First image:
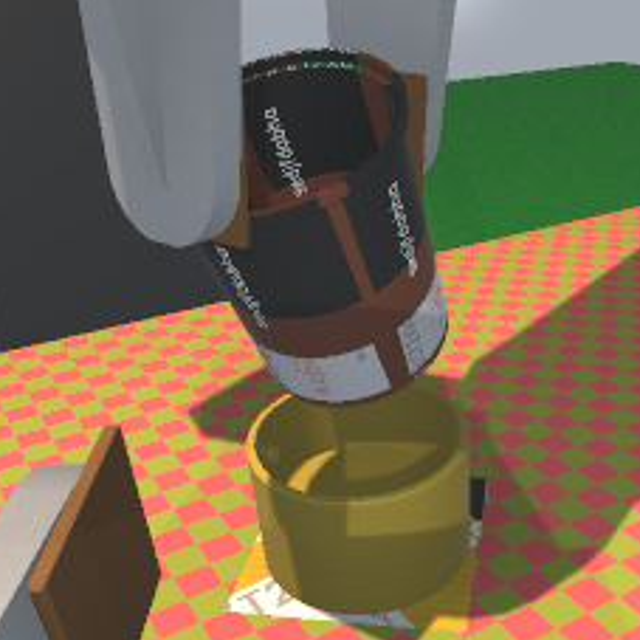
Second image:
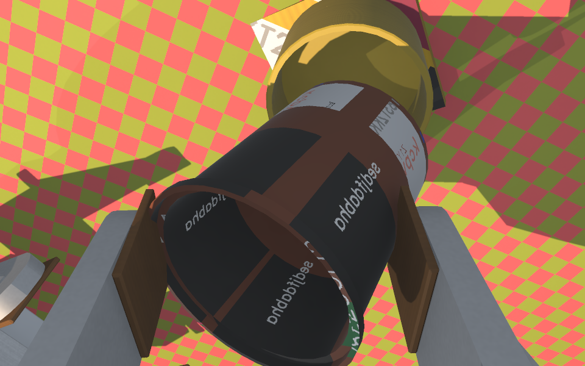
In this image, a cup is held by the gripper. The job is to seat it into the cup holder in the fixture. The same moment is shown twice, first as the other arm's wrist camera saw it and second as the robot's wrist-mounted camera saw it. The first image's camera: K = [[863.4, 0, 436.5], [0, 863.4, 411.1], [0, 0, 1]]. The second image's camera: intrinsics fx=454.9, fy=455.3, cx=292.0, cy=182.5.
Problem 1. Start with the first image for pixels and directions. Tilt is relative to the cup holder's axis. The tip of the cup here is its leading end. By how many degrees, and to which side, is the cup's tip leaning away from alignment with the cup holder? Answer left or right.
13 degrees, right
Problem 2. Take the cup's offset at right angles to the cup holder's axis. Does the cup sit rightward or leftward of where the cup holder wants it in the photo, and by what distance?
Rightward, 1.4 mm
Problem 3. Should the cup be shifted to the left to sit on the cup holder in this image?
Yes
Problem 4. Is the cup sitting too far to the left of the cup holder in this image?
No
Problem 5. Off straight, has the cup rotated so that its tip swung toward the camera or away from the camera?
Away from the camera
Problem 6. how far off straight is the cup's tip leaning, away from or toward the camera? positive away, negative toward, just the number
+17°
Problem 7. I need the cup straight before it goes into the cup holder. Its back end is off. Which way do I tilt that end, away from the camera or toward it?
Away from the camera.
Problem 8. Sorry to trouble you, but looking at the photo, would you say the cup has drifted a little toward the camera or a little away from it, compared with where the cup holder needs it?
away
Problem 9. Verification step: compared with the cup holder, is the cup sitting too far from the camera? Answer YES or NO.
YES
